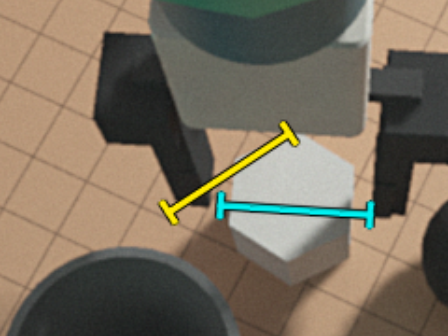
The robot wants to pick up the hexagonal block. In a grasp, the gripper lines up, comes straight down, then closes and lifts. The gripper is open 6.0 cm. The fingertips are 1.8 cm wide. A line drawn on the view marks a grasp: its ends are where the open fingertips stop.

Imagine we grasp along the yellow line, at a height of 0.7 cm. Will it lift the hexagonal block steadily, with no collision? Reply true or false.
false
